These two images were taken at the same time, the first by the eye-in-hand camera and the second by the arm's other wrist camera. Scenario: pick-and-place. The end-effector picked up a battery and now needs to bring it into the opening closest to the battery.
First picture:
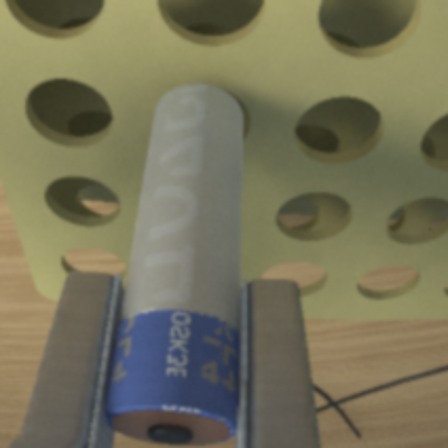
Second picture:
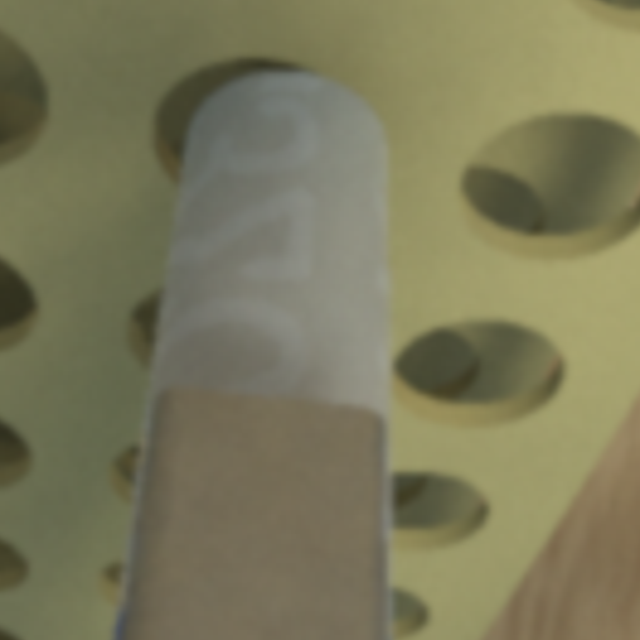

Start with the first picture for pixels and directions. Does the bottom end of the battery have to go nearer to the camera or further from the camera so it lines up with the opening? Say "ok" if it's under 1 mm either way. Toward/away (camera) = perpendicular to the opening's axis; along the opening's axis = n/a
further
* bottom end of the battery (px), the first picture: [198, 117]
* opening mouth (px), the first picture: [204, 122]
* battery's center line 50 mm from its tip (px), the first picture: [179, 336]
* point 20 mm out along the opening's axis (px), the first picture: [199, 193]
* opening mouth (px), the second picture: [257, 141]
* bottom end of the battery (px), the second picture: [287, 147]
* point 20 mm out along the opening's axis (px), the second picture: [242, 301]
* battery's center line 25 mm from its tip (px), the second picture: [272, 355]
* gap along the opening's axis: 1.4 mm
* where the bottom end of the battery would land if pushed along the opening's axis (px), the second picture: [287, 137]
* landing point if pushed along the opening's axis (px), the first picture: [199, 113]
